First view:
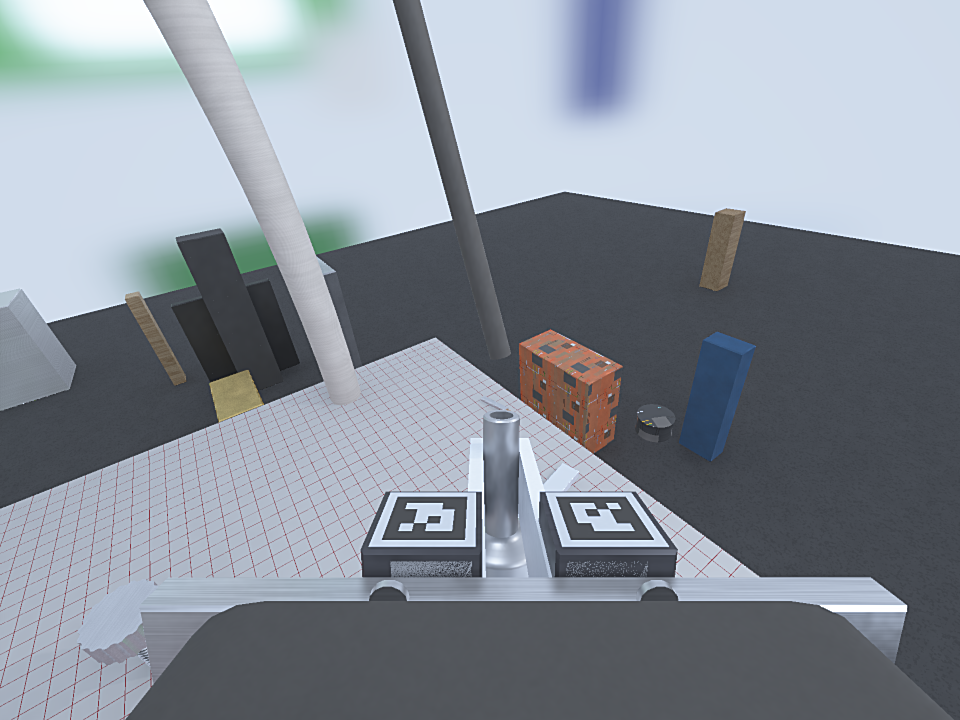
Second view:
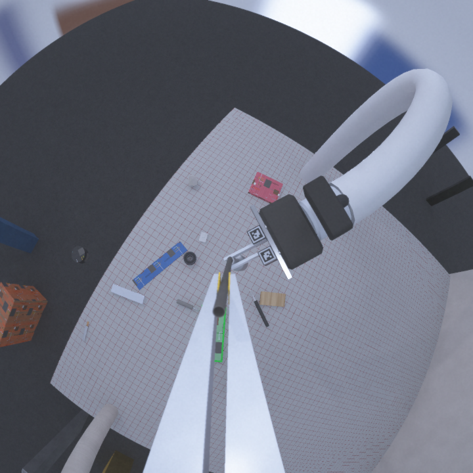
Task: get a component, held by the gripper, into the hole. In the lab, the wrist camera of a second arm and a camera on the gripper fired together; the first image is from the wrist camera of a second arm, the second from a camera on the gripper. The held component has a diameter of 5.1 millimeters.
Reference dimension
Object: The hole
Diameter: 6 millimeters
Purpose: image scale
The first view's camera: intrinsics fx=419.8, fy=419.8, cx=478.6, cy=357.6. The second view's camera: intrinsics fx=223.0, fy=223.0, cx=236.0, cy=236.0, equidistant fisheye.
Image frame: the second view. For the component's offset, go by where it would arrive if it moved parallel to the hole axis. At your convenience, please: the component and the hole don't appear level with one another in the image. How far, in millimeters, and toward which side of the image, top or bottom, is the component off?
Toward the top, 1 mm

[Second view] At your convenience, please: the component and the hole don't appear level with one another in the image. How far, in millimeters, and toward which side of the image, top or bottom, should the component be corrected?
Toward the bottom, 1 mm

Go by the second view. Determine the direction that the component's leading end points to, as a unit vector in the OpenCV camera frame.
[0.00, -0.03, 1.00]

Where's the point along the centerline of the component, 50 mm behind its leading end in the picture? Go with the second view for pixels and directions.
(228, 266)

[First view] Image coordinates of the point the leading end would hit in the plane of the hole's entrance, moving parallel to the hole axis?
(499, 419)

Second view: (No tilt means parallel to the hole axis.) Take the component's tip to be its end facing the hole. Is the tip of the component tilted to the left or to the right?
The tip is tilted to the left.

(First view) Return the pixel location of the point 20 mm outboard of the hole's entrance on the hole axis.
(502, 335)

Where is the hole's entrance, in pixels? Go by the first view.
(501, 415)

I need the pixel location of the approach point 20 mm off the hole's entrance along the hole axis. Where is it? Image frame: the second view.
(226, 259)

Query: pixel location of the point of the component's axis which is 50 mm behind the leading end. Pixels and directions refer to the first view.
(440, 127)

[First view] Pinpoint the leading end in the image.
(500, 355)

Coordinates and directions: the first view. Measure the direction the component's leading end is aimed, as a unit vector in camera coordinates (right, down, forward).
[0.26, 0.93, 0.26]

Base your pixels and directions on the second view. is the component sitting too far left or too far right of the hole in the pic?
too far right

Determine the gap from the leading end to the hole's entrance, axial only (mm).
16 mm

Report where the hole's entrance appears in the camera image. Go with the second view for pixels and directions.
(230, 260)

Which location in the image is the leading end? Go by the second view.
(230, 258)

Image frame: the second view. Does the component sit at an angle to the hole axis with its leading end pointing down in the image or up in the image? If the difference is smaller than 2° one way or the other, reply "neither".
up

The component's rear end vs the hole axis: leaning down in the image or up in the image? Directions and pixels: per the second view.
down

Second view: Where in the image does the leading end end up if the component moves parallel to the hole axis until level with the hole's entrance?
(232, 259)
